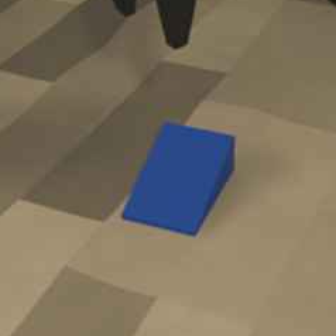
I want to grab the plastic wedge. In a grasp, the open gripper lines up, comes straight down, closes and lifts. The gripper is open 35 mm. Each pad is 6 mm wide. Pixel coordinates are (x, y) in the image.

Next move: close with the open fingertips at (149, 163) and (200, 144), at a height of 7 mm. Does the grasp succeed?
No
